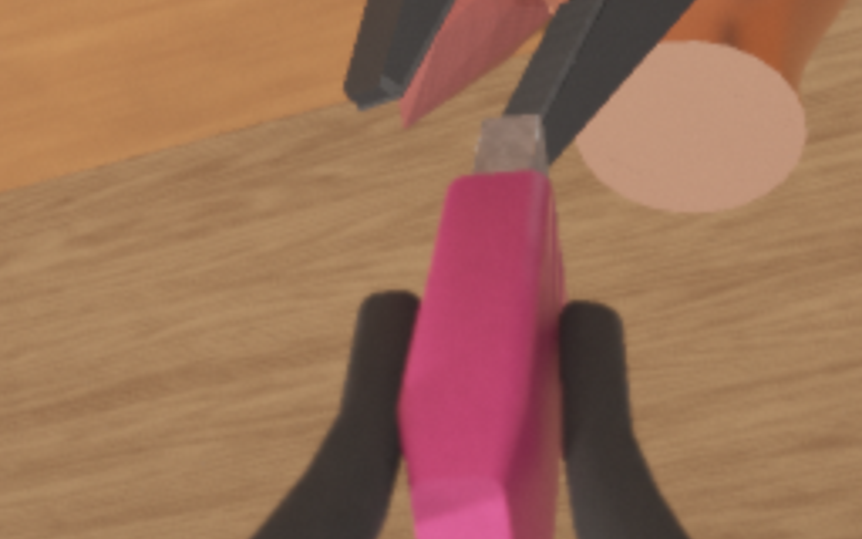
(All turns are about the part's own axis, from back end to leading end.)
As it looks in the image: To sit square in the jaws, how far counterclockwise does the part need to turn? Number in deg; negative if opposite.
-10
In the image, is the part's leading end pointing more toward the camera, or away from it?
Away
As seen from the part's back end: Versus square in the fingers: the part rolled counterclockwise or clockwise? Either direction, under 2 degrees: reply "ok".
Counterclockwise
